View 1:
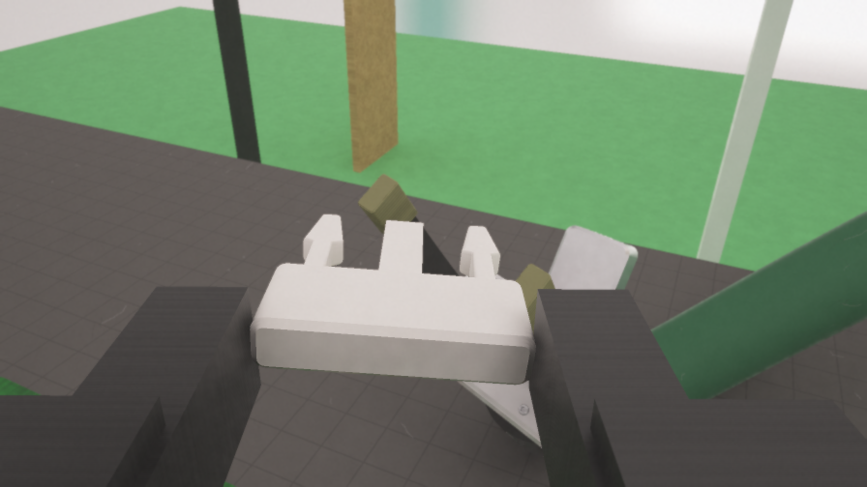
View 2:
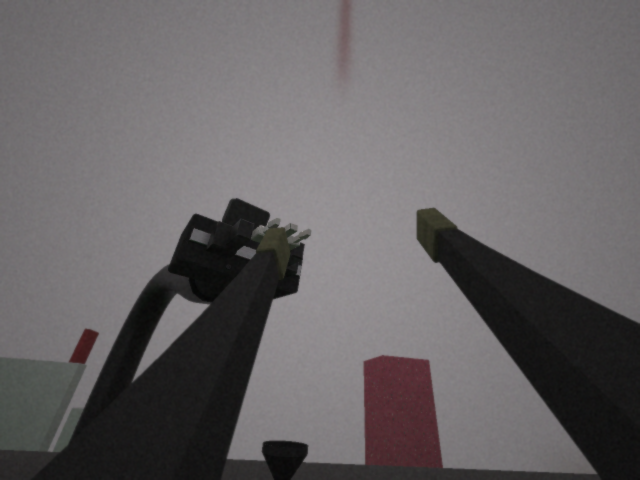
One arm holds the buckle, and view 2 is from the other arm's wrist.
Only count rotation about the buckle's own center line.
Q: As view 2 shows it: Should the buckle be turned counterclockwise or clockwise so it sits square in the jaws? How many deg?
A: Clockwise, 4.5°
